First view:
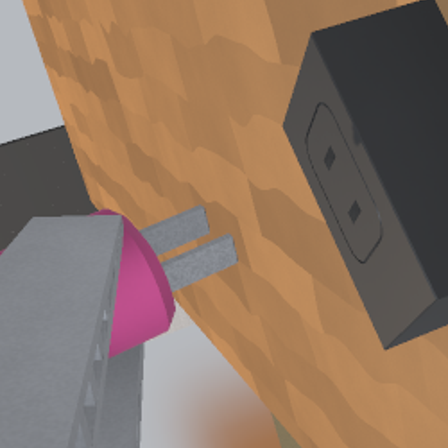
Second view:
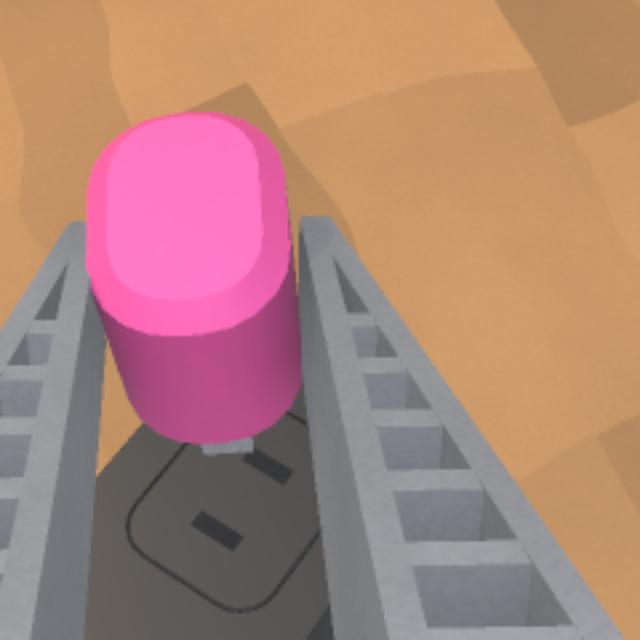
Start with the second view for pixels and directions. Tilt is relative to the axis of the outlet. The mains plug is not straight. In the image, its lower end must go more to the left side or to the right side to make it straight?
left

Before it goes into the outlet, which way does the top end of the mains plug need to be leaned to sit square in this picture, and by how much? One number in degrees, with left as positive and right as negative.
-2°

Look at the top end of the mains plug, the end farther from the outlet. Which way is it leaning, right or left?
Left

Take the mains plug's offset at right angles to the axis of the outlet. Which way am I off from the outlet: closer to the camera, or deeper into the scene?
Closer to the camera.

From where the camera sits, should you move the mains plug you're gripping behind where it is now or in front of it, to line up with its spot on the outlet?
Behind

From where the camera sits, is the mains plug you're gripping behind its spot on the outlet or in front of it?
In front

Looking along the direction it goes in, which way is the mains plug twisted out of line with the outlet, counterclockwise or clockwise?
It's twisted 38° counterclockwise out of line.

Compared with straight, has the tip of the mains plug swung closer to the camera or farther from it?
farther

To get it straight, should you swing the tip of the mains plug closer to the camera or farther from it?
closer

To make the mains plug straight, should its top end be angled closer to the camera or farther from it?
It should be angled farther from the camera.
